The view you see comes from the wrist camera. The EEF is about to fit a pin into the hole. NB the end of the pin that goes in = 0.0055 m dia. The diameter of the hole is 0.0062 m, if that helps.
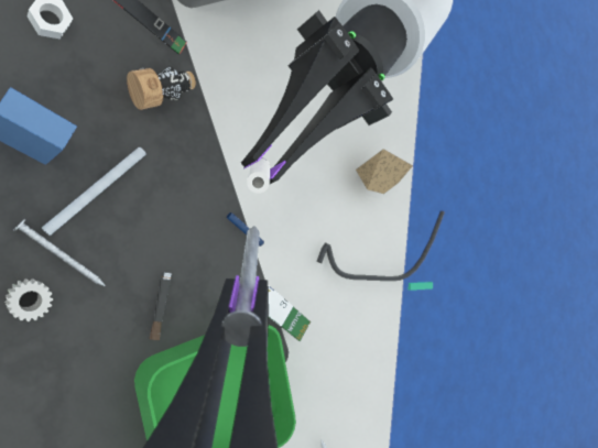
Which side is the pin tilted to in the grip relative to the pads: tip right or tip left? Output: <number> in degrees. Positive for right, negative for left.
-4

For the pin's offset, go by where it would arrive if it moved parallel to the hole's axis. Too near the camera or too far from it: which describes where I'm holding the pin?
Too far from it.

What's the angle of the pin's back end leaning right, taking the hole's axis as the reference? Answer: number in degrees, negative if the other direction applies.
0

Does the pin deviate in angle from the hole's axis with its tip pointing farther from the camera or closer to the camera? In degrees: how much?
0 degrees

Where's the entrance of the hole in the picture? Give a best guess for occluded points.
(258, 182)

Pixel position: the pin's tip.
(254, 226)

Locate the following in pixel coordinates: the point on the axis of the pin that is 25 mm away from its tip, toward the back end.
(251, 250)

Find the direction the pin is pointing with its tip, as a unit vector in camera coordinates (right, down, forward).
[-0.02, -0.37, 0.93]

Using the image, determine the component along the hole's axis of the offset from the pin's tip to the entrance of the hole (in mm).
29

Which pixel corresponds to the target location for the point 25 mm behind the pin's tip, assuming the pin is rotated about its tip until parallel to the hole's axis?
(251, 250)

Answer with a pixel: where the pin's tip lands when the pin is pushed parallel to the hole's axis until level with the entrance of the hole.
(257, 204)
